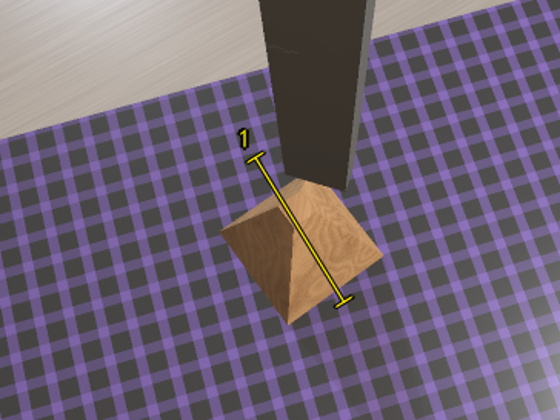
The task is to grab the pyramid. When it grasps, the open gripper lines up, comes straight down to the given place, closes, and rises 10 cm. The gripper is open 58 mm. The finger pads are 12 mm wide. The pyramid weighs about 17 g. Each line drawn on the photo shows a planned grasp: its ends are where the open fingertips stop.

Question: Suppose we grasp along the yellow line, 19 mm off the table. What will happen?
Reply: It's held firmly, and lifts cleanly.
